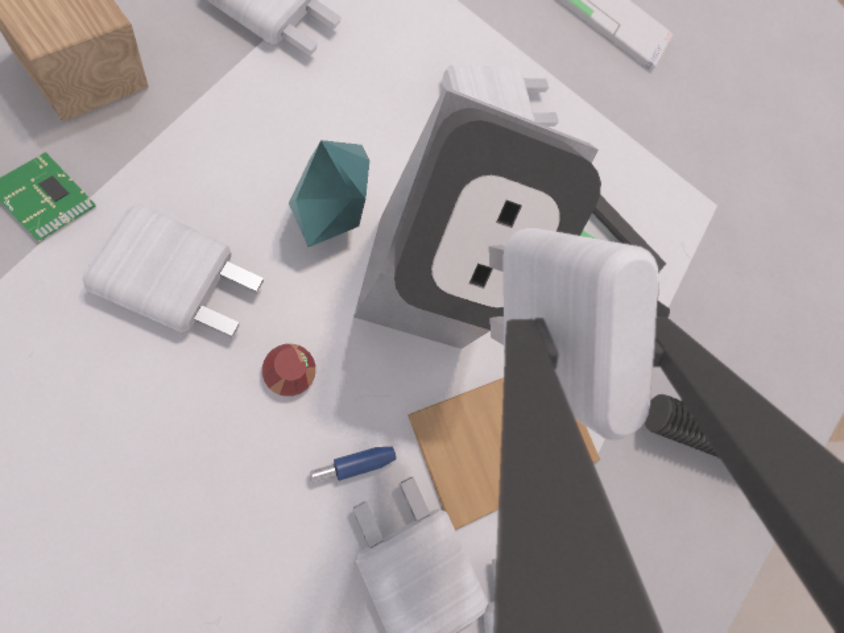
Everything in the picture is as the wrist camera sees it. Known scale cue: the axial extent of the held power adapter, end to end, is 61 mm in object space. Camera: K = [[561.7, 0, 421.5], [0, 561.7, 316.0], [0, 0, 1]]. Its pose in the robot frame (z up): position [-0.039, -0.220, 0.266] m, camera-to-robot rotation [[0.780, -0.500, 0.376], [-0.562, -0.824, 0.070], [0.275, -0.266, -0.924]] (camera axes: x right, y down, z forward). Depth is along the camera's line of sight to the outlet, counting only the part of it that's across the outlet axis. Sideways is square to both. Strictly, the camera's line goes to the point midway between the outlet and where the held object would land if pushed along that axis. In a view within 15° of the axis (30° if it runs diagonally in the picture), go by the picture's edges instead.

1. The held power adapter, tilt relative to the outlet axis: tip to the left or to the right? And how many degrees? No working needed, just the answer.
21.7° left

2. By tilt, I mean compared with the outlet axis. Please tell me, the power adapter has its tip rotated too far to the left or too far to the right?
Too far to the left.

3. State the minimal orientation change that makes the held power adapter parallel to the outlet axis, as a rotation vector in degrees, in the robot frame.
[6, -20, -9]

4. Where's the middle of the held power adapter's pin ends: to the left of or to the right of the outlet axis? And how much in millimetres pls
4.8 mm left

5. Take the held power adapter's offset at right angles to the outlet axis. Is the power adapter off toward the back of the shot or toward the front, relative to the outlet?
Toward the back

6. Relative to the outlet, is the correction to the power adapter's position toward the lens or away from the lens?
Toward the lens

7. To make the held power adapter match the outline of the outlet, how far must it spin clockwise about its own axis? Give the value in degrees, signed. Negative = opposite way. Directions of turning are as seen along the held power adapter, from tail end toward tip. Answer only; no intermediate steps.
20.4

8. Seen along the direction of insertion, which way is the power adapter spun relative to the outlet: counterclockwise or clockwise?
It's spun counterclockwise.

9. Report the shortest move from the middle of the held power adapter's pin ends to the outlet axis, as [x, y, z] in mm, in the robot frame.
[3.5, 6.1, 7.0]

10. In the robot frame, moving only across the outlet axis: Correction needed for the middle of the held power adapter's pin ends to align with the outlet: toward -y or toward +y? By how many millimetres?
6.1 mm +y

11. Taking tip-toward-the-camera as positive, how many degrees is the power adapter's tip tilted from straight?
-6.3 degrees

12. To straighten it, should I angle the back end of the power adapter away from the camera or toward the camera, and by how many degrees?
Away from the camera, 6.3 degrees
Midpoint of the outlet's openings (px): [494, 245]
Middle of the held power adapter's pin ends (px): [494, 291]
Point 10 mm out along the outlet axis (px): [499, 258]
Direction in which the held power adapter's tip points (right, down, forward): [-0.34, -0.24, 0.91]
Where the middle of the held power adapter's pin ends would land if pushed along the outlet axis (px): [488, 274]
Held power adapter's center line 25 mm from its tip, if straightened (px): [509, 333]
